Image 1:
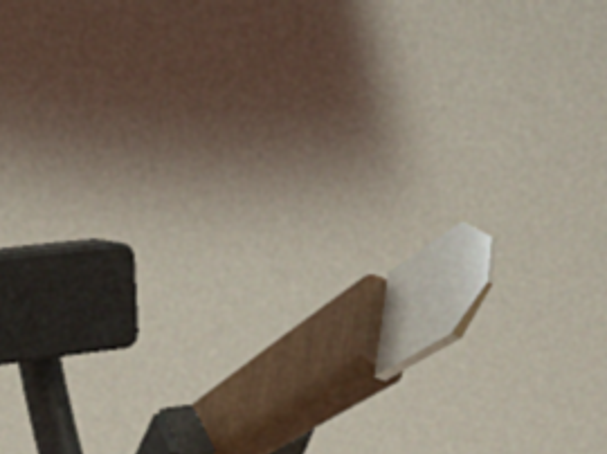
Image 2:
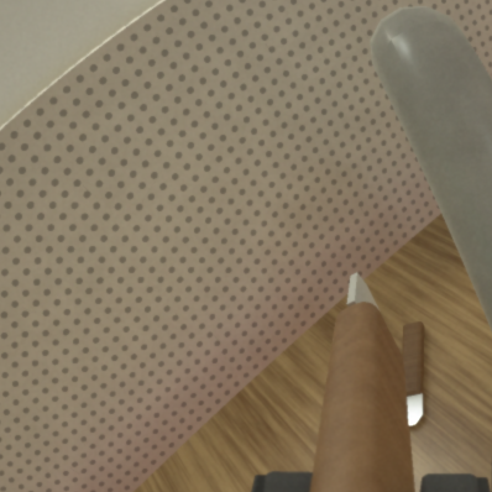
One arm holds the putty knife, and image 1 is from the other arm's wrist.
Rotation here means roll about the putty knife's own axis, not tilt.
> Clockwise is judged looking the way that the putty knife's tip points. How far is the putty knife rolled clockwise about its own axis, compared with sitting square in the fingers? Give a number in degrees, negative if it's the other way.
-26
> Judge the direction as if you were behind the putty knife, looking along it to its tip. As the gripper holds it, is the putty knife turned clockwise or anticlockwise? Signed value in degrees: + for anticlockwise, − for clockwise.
+26
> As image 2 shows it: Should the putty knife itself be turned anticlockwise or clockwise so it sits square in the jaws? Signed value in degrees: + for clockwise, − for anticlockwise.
+26
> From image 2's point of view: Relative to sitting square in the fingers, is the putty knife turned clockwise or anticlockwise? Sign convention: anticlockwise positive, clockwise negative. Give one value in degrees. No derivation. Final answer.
+26
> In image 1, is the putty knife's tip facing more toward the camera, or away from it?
Toward
